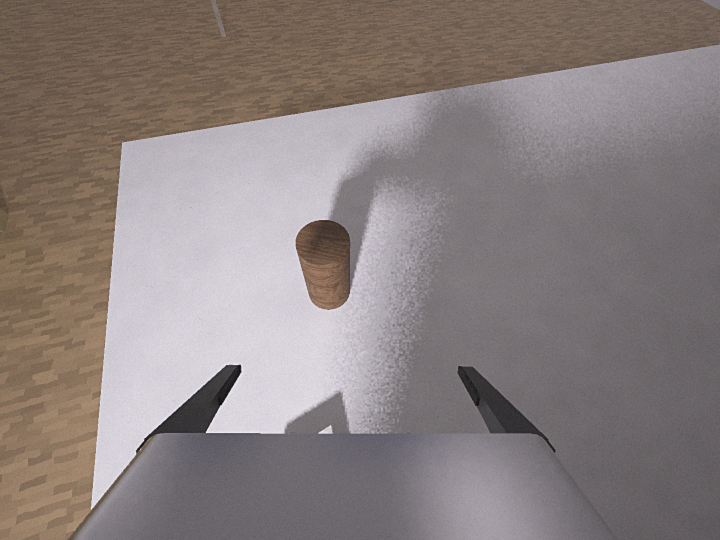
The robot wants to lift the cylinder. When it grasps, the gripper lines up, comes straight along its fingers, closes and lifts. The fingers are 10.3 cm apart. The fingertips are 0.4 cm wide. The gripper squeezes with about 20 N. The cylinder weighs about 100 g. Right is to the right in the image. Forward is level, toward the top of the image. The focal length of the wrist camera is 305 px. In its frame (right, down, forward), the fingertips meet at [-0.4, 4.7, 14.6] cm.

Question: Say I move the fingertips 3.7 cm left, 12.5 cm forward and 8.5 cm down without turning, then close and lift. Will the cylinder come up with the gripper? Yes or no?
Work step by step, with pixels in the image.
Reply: Open fingertips: [256, 247] and [368, 249]
Their height above the table: 7.8 cm
Way in: clear.
The fingers overlap it by 2.9 cm from their tips.
Width at the pads: 4.7 cm
Once gripped, the pads press on it about 10° from head-on.
Weight: about 100 g
Center of mass: [326, 269]
The pads can hold that.
Answer: Yes

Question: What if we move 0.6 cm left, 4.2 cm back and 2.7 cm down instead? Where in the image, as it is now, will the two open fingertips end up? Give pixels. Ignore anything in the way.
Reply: [228, 469] and [441, 469]

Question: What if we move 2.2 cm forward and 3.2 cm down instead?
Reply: [264, 342] and [435, 343]
